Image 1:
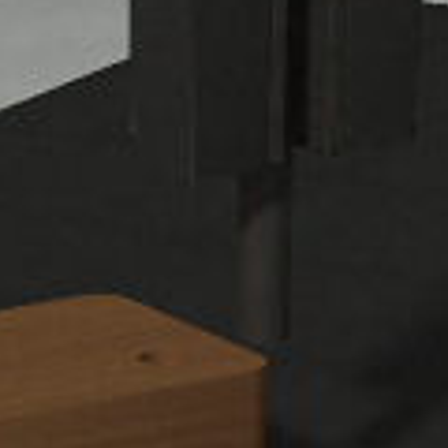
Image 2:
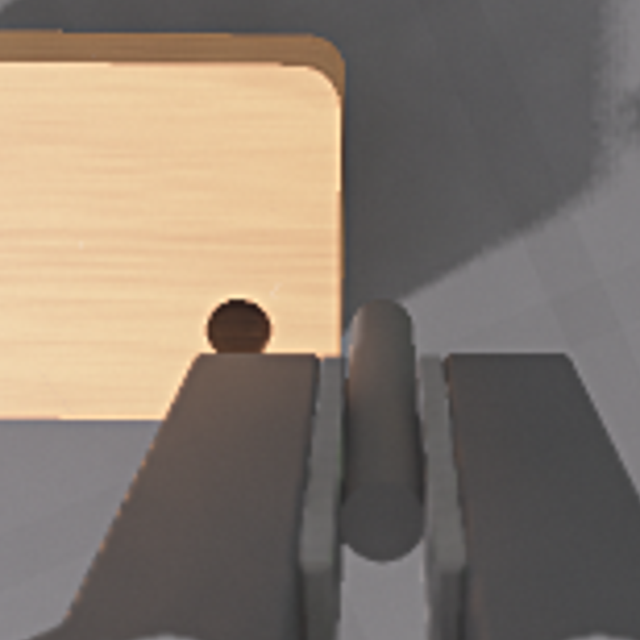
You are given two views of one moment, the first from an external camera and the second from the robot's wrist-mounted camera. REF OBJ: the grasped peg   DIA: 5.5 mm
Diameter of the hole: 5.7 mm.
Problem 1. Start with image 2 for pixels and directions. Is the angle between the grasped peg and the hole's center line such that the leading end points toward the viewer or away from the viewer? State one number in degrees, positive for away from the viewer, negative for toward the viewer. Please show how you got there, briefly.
If it were straight, the grasped peg would be seen about 17° from end-on
It's seen about 17° from end-on
Its rear end leans 17 - 17 = 0°
Answer: 0
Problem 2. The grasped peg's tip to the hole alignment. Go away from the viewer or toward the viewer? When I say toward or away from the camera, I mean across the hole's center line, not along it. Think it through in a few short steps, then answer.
Image 2: leading end at (382, 329), hole at (238, 330)
Image 1: leading end at (262, 336), hole at (166, 357)
Let g be the gap along the axis, d the offset away from image 2's camera, and s the offset to the right in image 2
s ≈ 12.4 mm
In image 2 it looks -3.4 mm out along the axis: 0.3 g + 0.94 d - 0.13 s = -3.4
In image 1 it looks 2.4 mm out along the axis: 0.95 g - 0.27 d + 0.14 s = 2.4
Solving: g = 0.1 mm, d = -1.9 mm
Answer: Away
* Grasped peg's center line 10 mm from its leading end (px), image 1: (264, 245)
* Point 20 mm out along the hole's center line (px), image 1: (168, 172)
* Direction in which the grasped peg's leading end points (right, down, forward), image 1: [0.03, 0.95, 0.31]
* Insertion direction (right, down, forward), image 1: [0.03, 0.95, 0.31]
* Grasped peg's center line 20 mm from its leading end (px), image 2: (382, 406)
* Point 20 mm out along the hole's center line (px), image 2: (217, 407)
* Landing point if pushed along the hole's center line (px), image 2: (382, 329)
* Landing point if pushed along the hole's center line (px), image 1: (262, 337)
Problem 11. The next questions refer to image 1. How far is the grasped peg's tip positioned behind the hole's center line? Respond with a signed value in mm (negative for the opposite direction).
7.5
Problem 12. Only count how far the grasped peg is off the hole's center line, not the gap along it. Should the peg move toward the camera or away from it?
toward
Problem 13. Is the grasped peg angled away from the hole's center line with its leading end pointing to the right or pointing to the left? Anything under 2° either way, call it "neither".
neither
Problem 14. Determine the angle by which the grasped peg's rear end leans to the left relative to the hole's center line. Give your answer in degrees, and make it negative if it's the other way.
0
